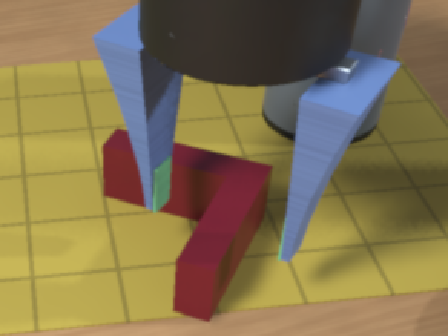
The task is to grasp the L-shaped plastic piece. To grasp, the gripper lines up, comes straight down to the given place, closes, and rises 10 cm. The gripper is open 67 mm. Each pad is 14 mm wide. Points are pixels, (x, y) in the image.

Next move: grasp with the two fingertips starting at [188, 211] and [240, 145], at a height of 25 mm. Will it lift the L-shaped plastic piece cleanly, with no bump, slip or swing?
Yes.
